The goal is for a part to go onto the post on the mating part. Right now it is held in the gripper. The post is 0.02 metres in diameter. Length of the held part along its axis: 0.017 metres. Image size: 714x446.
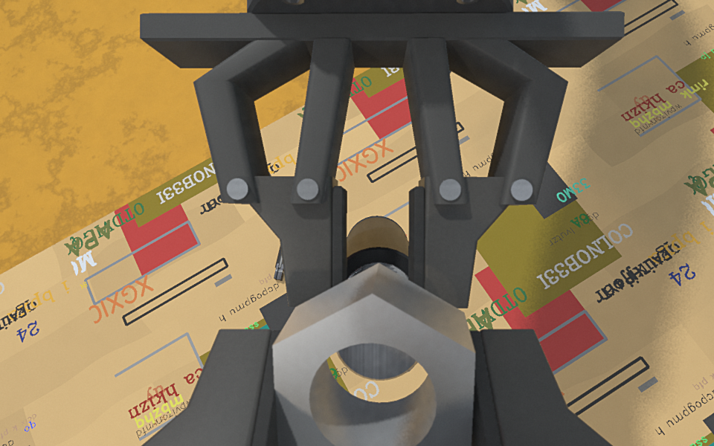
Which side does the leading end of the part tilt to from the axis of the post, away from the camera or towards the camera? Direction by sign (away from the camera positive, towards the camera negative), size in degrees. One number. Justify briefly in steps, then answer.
Leading end at [378, 354]
10 mm back along its center line: [375, 380]
If it were straight, that would be at [379, 374]
The difference has a component of 5.7 px away from the camera
At about 5.52 px/mm, that's 5.7 / 5.52 = 1.0 mm
Its rear end leans asin(1.0 / 10) = 6° that way, so its leading end points towards the camera
Final answer: -6
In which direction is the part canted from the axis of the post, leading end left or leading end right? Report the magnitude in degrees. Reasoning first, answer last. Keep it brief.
Leading end at [378, 354]
10 mm back along its center line: [375, 380]
If it were straight, that would be at [379, 374]
The difference has a component of 4.1 px left
At about 5.73 px/mm, that's 4.1 / 5.73 = 0.7 mm
Its rear end leans asin(0.7 / 10) = 4° that way, so its leading end points right
Final answer: 4 degrees right
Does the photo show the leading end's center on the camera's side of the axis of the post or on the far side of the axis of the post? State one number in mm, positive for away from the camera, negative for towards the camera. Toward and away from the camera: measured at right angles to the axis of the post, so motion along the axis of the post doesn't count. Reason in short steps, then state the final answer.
Leading end at [378, 354], post at [379, 336]
Gap along the axis ≈ 4.9 mm
Pushed straight on, it lands at [378, 345]
Its miss has a component of 9.2 px away from the camera
Scale that way ≈ 4.78 px/mm
Offset = 9.2 / 4.78 = 1.9 mm
Final answer: +1.9
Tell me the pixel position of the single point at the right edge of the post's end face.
[424, 335]
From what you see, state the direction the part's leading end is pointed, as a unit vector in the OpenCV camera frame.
[0.09, -0.21, 0.97]
